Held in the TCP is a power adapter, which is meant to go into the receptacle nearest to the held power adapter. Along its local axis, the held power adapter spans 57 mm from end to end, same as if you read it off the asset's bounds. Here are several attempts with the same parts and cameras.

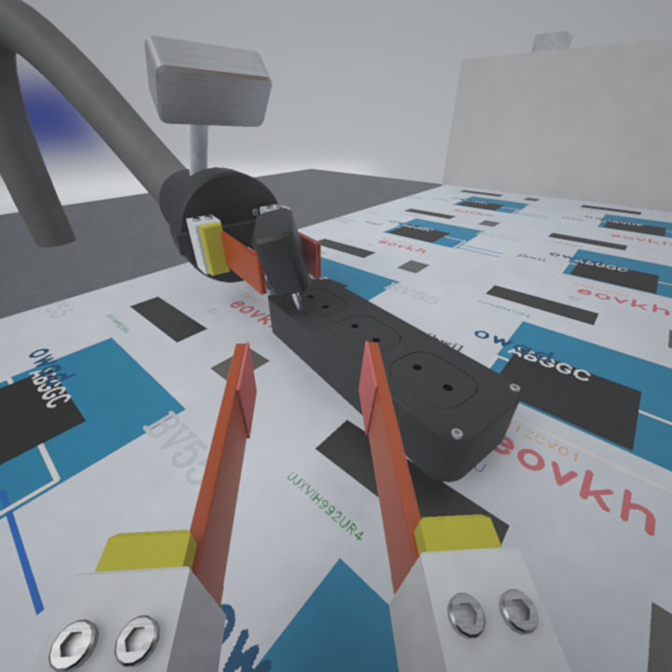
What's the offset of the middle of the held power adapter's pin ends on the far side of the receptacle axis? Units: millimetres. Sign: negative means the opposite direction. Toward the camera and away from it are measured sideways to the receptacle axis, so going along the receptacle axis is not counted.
-6
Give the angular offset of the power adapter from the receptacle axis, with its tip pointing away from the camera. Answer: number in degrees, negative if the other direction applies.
8
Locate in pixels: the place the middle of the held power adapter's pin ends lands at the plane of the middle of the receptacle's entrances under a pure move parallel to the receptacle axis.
[301, 306]

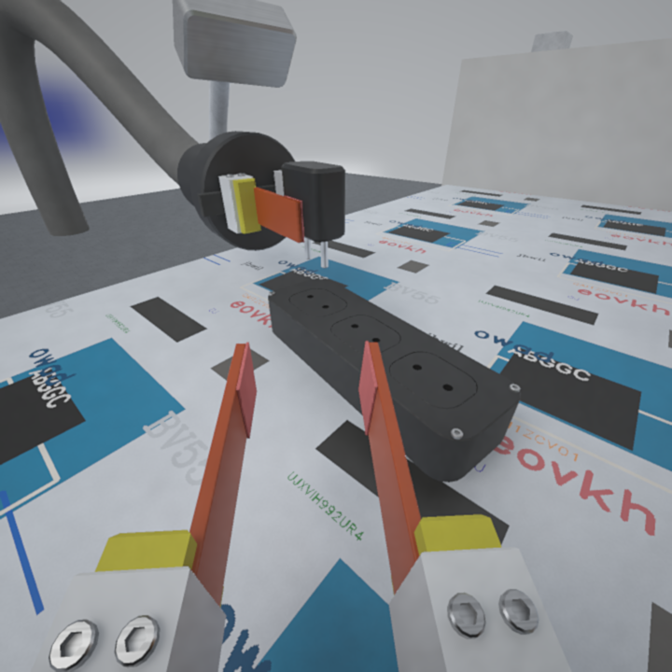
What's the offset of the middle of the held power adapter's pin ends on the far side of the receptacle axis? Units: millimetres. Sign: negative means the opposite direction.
0
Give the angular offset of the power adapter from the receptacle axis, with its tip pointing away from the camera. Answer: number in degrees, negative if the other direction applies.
0
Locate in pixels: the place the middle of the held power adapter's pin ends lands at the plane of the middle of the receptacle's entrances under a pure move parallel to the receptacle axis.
[317, 301]
